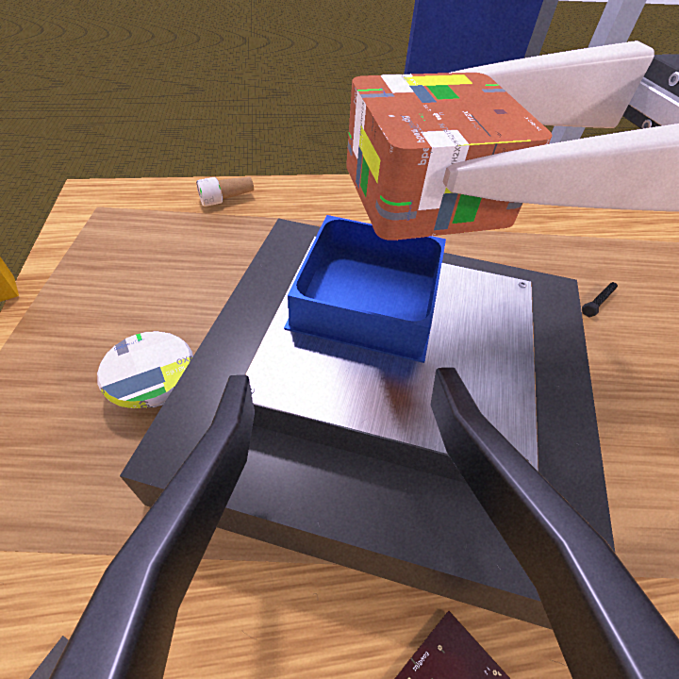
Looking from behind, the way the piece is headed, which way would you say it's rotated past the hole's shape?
Counterclockwise.
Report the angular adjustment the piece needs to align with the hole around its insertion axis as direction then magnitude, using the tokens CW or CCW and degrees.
CW 27.8
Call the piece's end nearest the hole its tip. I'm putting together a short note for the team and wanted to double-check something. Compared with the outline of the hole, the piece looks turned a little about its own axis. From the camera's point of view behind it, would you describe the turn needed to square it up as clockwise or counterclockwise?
Clockwise
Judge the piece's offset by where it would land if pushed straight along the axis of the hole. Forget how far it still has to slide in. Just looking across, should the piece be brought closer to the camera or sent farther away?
farther away
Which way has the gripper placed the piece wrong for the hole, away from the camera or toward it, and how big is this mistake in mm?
Toward the camera, 1.3 mm.
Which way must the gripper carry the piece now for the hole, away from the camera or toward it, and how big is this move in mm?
Away from the camera, 1.3 mm.
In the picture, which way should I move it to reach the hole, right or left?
left
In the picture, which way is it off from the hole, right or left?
right
